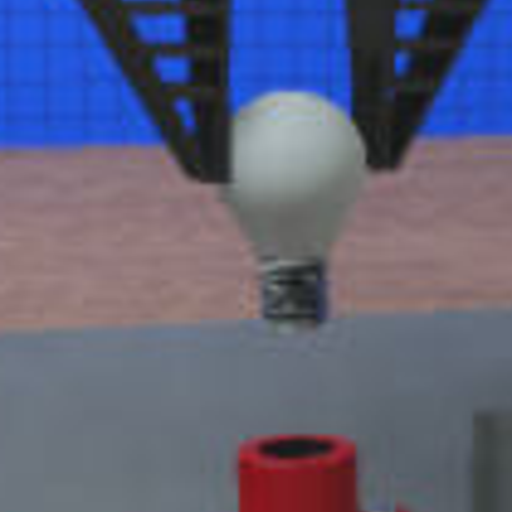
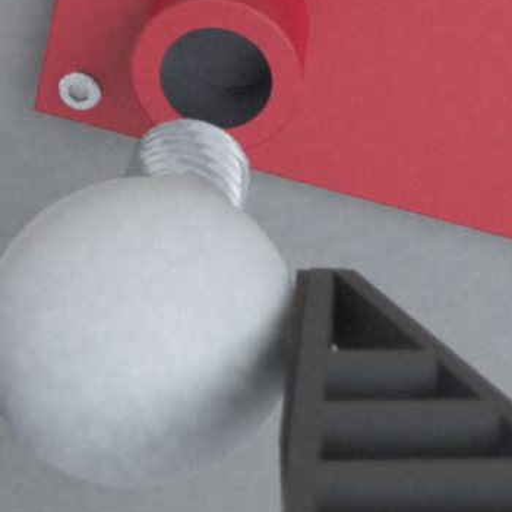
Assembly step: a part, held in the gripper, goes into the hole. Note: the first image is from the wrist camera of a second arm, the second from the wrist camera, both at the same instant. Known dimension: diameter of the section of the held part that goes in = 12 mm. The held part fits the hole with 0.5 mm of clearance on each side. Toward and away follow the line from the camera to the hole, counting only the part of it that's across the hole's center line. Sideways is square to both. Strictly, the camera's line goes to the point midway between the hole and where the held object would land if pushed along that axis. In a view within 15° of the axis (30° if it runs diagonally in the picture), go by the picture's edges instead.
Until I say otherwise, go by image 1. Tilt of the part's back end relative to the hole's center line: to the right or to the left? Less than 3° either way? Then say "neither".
neither
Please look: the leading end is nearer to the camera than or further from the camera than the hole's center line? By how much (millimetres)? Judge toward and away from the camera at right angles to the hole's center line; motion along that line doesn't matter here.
further, 0.2 mm
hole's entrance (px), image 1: (297,448)
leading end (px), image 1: (294,324)
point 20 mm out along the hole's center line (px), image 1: (295,332)
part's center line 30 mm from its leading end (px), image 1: (290,145)
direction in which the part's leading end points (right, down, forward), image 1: [-0.01, 0.98, 0.18]
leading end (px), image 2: (190,169)
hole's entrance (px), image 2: (216,79)
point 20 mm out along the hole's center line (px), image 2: (192,161)
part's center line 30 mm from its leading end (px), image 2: (137,356)
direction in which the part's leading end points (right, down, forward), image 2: [-0.07, -0.50, 0.86]
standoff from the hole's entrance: 21.3 mm
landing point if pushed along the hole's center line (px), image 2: (216,81)
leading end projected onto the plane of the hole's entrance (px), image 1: (296,447)
